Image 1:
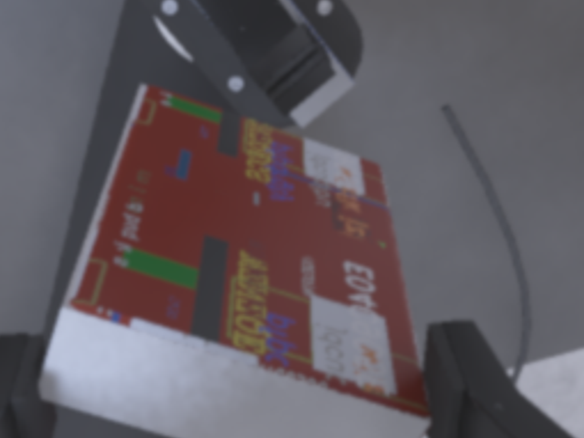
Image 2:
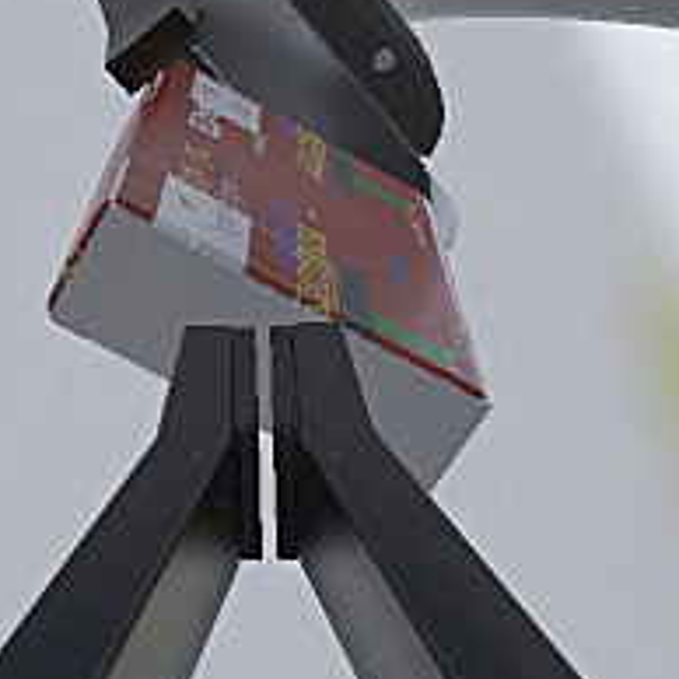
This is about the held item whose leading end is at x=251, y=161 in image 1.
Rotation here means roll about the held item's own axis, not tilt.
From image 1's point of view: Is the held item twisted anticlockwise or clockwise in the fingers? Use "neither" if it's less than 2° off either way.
clockwise

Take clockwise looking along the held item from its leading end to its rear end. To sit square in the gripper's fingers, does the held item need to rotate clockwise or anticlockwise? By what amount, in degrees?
clockwise, 21.0°

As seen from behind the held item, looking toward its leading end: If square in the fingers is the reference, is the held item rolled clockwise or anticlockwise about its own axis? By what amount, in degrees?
clockwise, 21.0°

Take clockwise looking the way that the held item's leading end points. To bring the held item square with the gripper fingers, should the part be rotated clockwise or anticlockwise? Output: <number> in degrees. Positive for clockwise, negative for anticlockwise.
-21.0

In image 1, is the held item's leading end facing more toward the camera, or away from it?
away
